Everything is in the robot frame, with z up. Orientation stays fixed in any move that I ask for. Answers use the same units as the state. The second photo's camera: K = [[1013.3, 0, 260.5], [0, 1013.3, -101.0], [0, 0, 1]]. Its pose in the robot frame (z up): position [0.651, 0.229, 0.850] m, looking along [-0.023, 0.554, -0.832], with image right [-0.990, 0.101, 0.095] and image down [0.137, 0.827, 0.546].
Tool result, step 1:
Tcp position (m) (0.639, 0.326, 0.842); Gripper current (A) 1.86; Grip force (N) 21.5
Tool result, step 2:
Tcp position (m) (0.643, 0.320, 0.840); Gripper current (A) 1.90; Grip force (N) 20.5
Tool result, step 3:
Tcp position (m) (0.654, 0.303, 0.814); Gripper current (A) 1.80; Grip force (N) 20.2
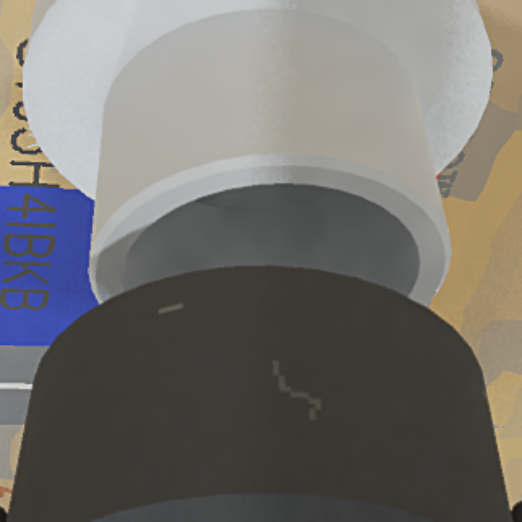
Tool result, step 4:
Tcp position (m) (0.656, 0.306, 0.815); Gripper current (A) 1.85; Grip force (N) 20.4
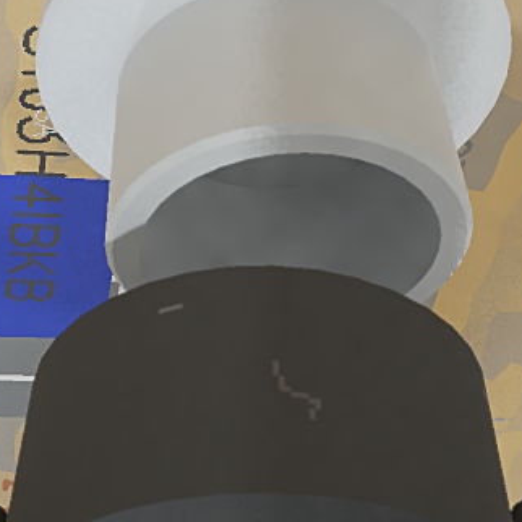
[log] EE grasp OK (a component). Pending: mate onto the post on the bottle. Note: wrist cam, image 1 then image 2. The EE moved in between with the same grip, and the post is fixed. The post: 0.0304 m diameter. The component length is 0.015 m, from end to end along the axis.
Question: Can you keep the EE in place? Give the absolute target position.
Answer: (0.656, 0.306, 0.815)
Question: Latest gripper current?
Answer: 1.85 A
